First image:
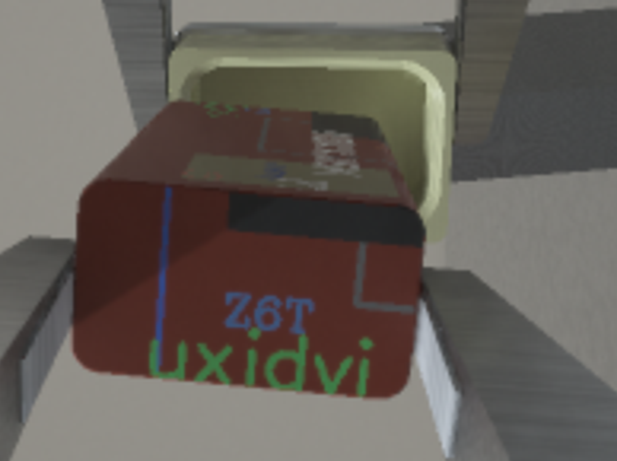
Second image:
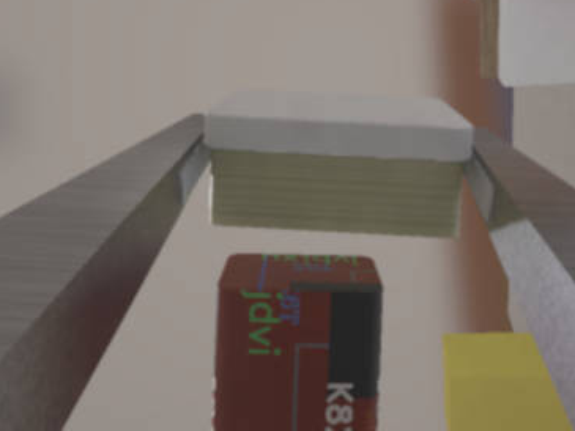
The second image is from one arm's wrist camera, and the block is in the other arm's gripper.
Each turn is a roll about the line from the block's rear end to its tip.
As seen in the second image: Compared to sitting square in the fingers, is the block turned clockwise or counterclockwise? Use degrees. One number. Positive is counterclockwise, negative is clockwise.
0
